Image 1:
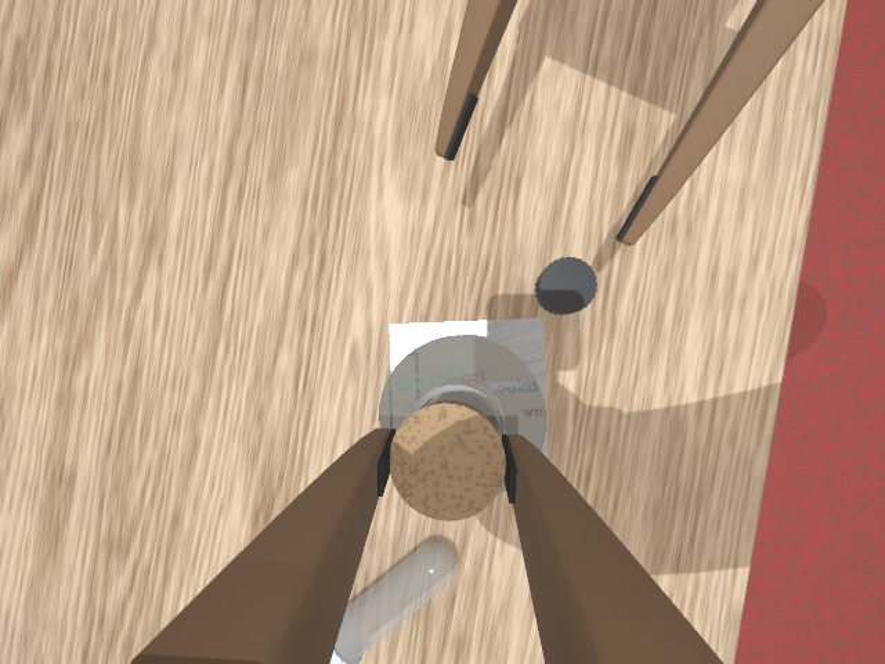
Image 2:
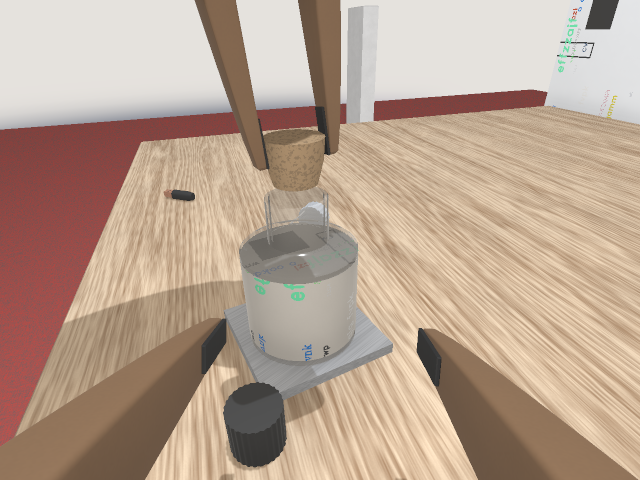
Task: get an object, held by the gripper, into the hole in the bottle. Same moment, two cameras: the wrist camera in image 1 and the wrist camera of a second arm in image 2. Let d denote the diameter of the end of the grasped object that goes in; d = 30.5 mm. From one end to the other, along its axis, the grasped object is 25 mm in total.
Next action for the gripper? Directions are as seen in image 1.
It's lined up and straight, so push it straight in.

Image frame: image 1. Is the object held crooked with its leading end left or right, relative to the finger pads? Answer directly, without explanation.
right
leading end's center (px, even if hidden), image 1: (453, 441)
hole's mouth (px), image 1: (455, 436)
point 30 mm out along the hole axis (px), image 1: (447, 460)
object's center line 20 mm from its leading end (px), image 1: (448, 457)
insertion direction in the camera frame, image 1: [0.10, 0.00, 0.99]
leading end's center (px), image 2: (295, 182)
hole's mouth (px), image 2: (296, 196)
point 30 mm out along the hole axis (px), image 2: (293, 141)
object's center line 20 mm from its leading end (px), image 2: (293, 145)
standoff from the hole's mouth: 7.7 mm
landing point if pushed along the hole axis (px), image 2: (296, 196)
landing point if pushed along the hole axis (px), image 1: (455, 435)
